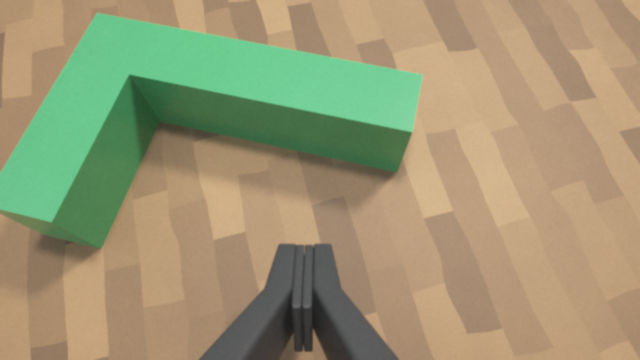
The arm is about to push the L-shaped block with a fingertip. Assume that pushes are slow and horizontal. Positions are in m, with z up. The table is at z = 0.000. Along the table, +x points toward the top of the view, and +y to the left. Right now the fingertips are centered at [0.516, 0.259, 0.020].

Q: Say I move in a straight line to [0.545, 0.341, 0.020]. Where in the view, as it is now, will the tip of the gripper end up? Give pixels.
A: [36, 171]

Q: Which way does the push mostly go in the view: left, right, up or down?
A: left

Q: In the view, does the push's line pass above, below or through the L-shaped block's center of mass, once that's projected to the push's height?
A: Below it

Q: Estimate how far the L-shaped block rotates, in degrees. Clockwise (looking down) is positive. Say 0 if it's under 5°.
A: 19
